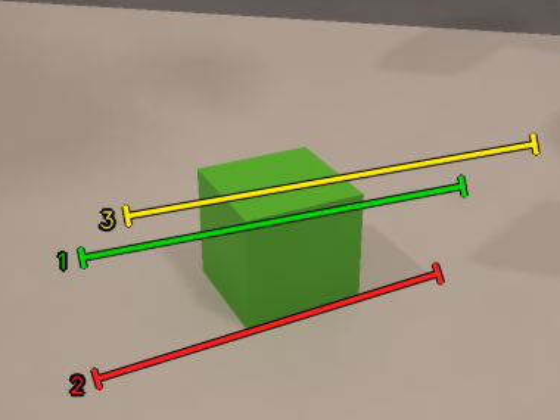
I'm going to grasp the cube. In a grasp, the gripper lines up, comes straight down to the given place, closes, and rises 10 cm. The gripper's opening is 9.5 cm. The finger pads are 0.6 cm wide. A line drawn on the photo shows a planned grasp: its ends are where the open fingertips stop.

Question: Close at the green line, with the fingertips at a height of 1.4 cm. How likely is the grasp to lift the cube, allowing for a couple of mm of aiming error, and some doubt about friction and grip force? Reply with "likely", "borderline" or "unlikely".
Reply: likely
